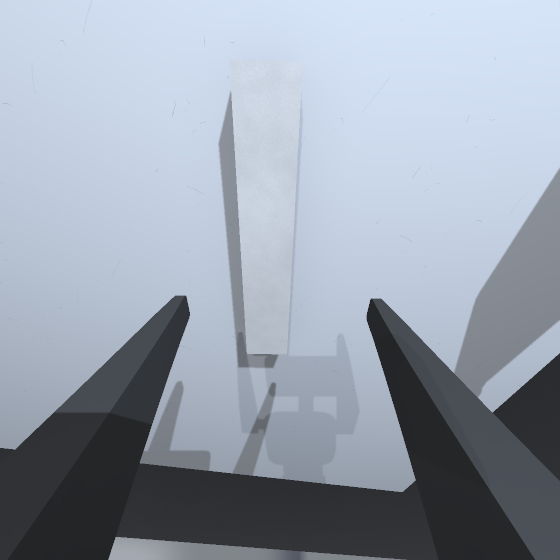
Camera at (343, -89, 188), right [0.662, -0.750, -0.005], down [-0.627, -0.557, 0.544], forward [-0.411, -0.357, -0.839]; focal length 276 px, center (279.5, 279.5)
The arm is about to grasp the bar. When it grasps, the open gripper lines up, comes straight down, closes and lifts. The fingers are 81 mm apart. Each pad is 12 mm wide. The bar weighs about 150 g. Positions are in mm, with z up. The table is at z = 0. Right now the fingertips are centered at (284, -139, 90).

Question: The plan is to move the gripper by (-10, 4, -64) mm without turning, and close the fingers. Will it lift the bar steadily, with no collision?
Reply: No
